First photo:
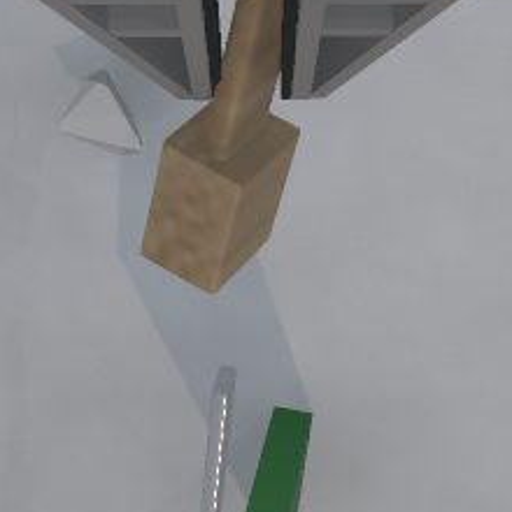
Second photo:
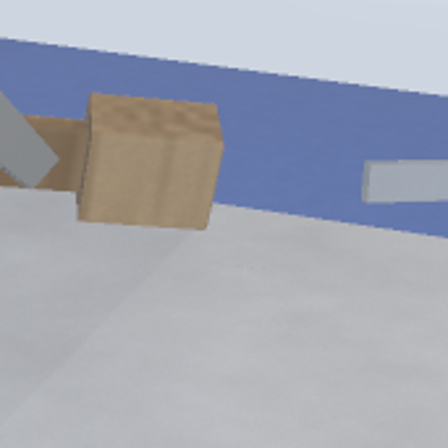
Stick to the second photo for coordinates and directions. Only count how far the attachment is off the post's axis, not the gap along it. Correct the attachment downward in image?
Yes
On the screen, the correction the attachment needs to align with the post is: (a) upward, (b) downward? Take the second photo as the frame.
(b) downward
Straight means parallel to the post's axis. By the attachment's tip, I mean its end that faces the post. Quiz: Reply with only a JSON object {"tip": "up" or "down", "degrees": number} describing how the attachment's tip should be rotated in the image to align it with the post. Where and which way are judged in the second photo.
{"tip": "up", "degrees": 6}
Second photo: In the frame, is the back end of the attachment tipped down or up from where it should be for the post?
up
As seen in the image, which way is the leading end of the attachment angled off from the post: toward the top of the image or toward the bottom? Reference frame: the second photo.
bottom
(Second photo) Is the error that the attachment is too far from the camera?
No
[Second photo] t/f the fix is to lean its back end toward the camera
true
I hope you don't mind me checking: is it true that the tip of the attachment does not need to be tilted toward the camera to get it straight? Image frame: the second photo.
Yes
